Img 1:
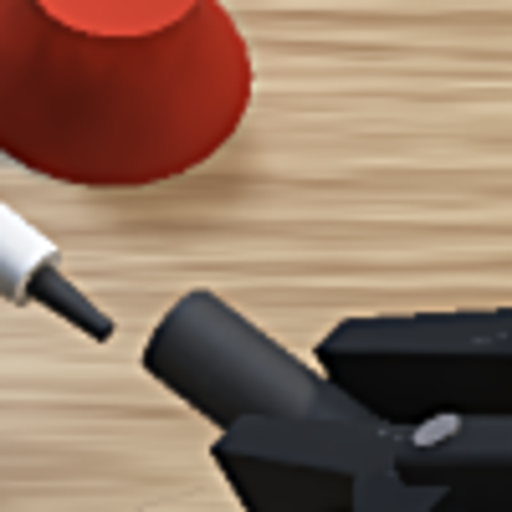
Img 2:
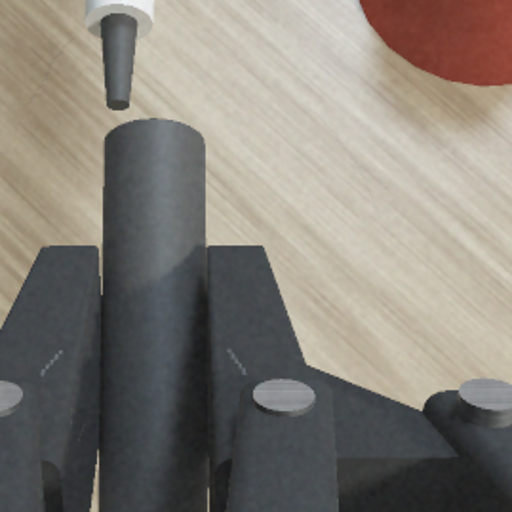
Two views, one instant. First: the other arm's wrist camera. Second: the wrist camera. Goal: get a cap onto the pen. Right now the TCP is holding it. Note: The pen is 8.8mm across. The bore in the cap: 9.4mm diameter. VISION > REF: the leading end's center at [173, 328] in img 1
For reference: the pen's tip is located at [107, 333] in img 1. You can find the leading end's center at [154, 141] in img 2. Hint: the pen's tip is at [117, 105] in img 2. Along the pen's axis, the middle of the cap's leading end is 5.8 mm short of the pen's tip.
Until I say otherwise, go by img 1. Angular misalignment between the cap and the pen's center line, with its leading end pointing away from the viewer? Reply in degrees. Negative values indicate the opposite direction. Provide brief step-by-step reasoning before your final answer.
If it were straight, the cap would be seen about 72° from end-on
It's seen about 72° from end-on
Its tail end leans 72 - 72 = 0°
=> 0

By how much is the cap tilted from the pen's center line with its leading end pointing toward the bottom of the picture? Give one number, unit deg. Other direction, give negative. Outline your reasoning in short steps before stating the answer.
Leading end at [173, 328]
10 mm back along its center line: [243, 381]
If it were straight, that would be at [243, 381]
The difference has a component of 0.0 px toward the bottom of the picture
At about 9.23 px/mm, that's 0.0 / 9.23 = 0.0 mm
Its tail end leans asin(0.0 / 10) = 0° that way
=> 0

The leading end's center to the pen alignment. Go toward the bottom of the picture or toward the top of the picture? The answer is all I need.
down
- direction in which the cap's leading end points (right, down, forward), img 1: [-0.72, -0.59, 0.35]
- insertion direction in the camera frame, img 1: [-0.72, -0.59, 0.35]
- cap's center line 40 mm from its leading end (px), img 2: [153, 500]
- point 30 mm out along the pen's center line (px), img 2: [114, 357]
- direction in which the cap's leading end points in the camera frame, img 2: [-0.01, -0.97, 0.25]
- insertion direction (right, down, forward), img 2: [-0.01, -0.97, 0.25]
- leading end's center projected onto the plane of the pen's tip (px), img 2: [154, 94]
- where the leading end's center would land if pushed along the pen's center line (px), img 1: [134, 298]
